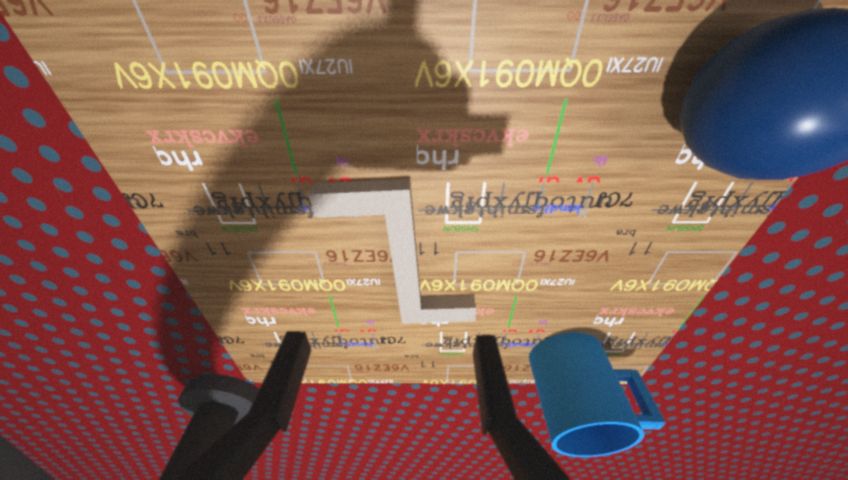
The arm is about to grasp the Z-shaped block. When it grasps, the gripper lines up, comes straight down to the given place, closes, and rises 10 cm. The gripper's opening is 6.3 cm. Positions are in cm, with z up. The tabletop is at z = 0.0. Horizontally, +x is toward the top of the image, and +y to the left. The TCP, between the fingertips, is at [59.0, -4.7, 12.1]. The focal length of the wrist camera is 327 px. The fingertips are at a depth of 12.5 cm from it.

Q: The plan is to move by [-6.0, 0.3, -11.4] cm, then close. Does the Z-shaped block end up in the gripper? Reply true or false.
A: true

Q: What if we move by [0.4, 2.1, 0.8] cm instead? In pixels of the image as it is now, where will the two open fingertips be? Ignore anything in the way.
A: [241, 354] and [418, 357]

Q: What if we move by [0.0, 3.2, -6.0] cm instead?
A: [279, 242] and [399, 244]

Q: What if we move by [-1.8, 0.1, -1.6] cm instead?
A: [324, 332] and [463, 335]

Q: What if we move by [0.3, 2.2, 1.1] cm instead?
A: [233, 363] and [414, 367]
